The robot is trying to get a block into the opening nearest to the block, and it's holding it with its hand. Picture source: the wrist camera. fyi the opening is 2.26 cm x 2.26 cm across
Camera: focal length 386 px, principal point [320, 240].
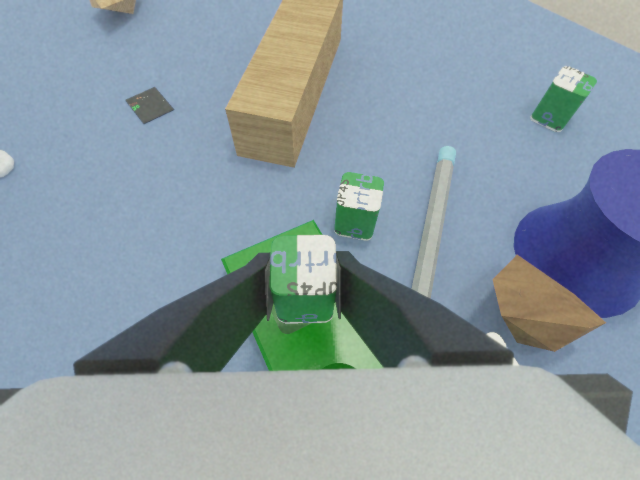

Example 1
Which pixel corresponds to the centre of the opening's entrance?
[295, 304]

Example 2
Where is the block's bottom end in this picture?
[305, 296]

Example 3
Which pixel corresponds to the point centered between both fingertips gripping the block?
[304, 273]

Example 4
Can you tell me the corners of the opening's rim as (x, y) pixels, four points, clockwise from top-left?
[263, 294], [306, 275], [328, 315], [283, 337]

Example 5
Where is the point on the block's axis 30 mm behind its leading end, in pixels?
[303, 263]

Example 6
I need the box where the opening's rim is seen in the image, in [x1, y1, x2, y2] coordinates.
[263, 275, 328, 337]

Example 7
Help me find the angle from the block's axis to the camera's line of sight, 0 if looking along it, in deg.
21°

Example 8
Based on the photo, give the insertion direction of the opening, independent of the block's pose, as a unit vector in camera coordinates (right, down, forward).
[-0.01, 0.49, 0.87]

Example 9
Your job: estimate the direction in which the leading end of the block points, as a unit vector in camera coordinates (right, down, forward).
[-0.01, 0.49, 0.87]

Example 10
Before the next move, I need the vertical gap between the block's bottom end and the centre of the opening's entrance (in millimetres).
26.9 mm

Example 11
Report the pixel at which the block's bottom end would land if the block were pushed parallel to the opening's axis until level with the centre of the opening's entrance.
[306, 317]

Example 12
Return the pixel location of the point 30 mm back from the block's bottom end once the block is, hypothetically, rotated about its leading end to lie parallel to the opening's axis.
[303, 263]

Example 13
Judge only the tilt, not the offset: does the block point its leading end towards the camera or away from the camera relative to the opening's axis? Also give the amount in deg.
0°

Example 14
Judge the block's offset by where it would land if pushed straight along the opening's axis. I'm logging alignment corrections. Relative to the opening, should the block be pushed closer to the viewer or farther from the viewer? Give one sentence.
It should be pushed farther from the viewer.

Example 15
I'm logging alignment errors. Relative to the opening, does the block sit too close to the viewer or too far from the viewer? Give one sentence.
It sits too close to the viewer.

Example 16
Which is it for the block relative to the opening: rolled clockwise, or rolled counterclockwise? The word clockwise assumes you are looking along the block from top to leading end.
Clockwise

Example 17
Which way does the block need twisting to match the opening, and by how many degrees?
Counterclockwise, 26°

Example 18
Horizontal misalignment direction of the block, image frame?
right

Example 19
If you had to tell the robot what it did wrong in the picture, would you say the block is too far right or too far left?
I'd say it's too far right.
